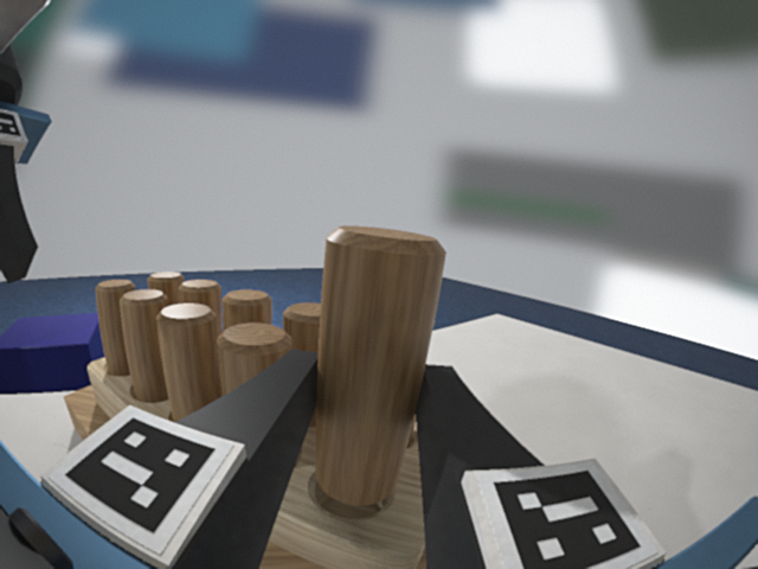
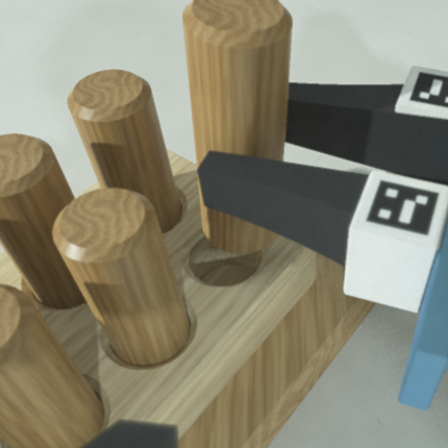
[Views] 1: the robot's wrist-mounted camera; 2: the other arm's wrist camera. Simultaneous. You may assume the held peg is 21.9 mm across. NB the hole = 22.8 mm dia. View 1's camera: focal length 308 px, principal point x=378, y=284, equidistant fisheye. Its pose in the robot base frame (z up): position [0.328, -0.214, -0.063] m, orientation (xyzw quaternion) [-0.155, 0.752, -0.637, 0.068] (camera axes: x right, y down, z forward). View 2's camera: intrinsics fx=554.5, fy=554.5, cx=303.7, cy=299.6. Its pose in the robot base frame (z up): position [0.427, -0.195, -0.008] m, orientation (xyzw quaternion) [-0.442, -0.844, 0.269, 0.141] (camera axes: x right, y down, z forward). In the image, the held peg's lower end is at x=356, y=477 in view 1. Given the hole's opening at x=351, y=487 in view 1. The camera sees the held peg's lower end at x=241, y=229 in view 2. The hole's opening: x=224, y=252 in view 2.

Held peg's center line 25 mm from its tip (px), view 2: x=240, y=161

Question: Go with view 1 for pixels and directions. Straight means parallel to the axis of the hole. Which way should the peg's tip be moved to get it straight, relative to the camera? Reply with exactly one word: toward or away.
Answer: toward

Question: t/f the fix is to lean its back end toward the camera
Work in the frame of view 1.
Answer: false
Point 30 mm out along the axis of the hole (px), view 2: x=211, y=178

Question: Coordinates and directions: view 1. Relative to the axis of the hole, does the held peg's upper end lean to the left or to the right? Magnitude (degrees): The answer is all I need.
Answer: 1° right
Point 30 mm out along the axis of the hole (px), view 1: x=357, y=410

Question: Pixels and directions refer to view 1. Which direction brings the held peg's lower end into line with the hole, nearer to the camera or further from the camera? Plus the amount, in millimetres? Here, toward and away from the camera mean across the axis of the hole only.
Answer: 6.0 mm further

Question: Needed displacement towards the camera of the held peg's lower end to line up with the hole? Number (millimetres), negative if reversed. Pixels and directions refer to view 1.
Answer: -6.0
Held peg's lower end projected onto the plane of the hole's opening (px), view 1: x=354, y=501
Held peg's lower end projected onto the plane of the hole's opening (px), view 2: x=244, y=253

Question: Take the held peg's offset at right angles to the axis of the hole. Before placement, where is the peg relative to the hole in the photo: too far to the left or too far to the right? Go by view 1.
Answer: It's too far to the right.

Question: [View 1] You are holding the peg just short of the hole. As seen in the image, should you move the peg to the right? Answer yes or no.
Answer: No
